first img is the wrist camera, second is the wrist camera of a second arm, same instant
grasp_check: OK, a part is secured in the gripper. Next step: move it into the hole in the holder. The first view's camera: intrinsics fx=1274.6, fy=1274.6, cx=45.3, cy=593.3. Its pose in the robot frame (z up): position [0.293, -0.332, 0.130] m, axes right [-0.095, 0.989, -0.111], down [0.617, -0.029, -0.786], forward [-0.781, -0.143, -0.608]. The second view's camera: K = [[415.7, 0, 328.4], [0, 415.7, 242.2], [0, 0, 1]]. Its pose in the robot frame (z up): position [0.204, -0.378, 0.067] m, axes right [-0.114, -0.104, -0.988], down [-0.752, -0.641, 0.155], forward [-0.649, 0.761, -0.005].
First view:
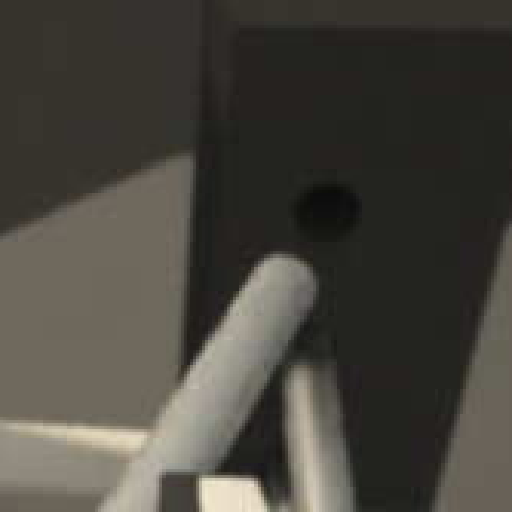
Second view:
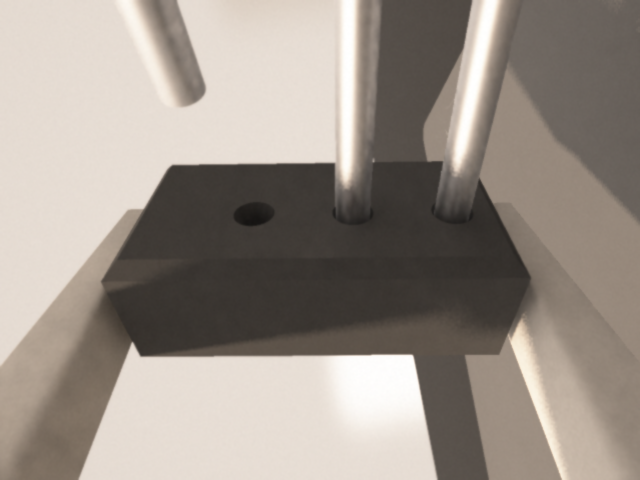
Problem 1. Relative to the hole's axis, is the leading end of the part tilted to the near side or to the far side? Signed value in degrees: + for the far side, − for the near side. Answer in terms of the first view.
5

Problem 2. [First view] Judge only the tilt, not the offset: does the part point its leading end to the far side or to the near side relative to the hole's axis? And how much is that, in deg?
5° to the far side

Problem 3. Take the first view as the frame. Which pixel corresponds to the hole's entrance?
[326, 213]

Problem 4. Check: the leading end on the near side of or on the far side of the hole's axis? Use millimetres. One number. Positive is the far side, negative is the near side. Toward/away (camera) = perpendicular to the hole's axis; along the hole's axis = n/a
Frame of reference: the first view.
-6

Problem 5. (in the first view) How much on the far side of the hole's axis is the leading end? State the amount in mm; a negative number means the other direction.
-6

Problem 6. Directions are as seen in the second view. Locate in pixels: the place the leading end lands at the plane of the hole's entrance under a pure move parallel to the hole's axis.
[218, 236]

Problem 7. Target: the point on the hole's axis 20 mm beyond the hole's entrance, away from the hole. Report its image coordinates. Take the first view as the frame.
[343, 318]

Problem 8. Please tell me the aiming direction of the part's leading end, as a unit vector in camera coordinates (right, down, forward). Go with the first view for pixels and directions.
[0.41, -0.63, 0.66]

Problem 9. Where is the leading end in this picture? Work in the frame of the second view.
[182, 91]

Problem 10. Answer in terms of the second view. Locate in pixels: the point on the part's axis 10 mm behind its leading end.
[149, 9]

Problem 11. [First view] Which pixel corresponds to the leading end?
[284, 285]

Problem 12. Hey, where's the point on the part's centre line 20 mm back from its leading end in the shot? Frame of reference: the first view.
[210, 406]

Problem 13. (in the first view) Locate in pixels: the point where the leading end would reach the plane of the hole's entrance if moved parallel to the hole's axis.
[272, 168]

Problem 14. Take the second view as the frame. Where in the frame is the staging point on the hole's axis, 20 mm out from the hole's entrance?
[234, 94]

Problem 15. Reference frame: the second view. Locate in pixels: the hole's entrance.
[254, 213]

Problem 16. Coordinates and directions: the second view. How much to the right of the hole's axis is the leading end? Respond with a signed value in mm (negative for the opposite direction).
-6

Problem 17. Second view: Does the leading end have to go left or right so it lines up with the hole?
Right

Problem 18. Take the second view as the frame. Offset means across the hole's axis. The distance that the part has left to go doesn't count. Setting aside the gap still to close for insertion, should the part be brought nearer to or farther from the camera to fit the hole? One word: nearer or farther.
farther
